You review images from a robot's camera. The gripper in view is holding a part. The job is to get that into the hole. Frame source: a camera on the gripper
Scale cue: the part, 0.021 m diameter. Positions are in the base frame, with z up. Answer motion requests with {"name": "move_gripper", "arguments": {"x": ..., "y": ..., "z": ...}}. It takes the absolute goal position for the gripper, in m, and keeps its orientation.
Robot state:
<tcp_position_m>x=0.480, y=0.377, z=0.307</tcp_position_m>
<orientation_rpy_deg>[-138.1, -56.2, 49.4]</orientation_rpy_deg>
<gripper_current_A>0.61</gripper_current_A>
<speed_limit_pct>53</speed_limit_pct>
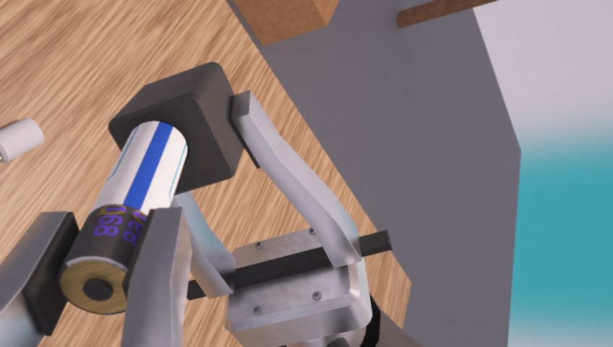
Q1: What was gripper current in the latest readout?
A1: 0.61 A
